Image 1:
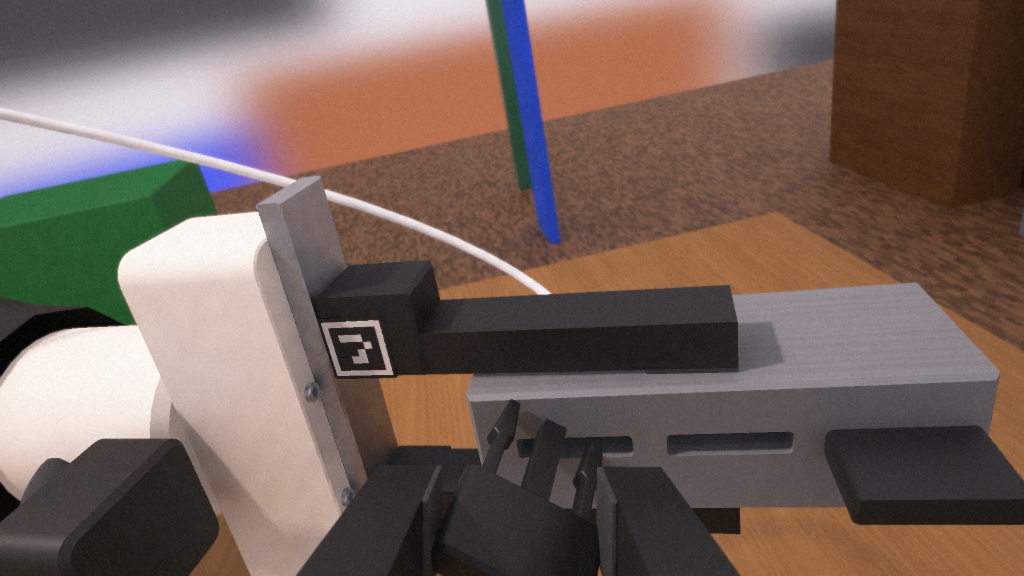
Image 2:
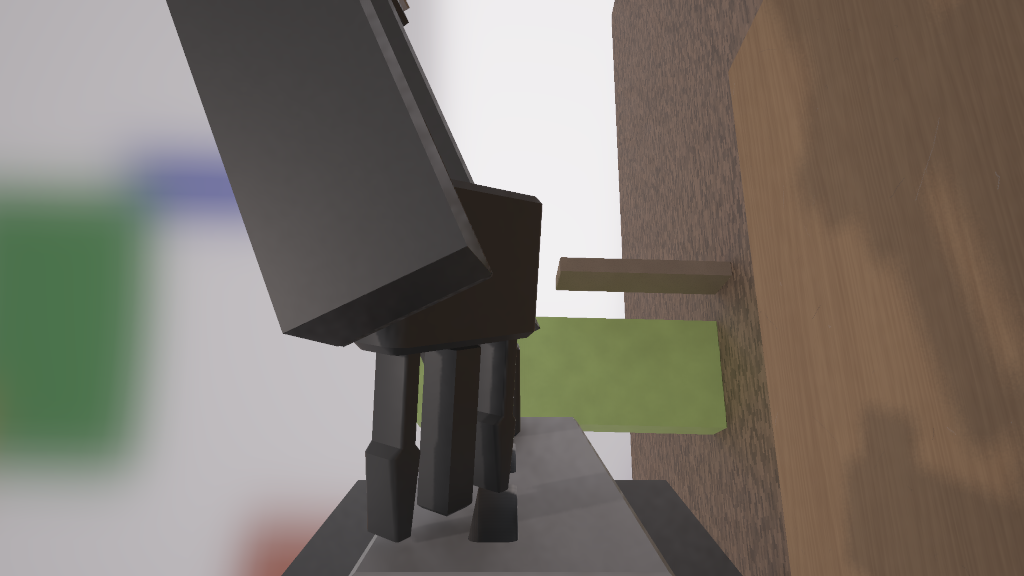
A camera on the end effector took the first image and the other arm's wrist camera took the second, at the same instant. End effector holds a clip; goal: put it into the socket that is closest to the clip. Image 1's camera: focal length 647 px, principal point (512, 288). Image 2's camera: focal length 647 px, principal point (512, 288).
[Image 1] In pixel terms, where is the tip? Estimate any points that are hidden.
(552, 429)

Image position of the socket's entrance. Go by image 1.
(574, 447)

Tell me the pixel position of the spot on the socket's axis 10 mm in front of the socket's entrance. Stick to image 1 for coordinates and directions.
(571, 478)

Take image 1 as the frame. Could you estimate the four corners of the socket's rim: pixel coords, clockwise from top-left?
(515, 439), (632, 435), (634, 456), (519, 459)

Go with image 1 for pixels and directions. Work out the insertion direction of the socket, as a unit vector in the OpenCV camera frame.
[0.15, -0.44, 0.89]

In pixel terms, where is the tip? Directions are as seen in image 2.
(444, 507)

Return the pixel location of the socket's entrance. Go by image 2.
(495, 508)

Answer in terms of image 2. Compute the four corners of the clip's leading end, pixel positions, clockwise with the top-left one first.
(365, 530), (480, 479), (509, 488), (397, 543)

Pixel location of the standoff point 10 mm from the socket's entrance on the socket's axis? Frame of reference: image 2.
(495, 435)

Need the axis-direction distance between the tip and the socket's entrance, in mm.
1 mm

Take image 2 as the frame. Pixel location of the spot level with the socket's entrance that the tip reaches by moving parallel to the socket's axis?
(444, 518)

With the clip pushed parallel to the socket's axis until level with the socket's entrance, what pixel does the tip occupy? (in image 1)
(553, 425)

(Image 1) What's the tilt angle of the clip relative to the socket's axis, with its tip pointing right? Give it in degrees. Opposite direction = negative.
5

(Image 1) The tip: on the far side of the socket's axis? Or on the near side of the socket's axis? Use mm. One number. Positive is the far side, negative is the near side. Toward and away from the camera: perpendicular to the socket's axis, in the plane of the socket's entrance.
-6

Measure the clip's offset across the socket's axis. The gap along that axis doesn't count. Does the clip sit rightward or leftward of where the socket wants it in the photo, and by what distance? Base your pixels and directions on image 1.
Leftward, 5 mm

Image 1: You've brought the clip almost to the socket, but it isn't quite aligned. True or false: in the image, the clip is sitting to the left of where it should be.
True

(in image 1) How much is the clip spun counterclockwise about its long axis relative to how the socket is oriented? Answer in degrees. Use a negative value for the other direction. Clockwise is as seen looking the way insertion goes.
-33

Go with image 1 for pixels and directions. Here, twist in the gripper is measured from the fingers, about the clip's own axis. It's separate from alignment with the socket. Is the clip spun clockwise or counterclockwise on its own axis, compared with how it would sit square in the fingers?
Clockwise

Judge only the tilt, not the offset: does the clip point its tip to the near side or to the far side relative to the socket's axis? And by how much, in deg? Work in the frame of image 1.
Near side, 5 deg

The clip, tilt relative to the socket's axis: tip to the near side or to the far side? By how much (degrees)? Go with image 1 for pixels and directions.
Near side, 5 deg

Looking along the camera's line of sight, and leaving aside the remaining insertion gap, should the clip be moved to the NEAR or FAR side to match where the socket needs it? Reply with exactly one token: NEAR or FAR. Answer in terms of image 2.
FAR

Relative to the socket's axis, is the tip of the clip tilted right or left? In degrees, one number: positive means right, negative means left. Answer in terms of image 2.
-3

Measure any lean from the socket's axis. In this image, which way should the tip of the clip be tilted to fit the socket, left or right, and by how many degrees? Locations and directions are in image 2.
Right, 3 degrees
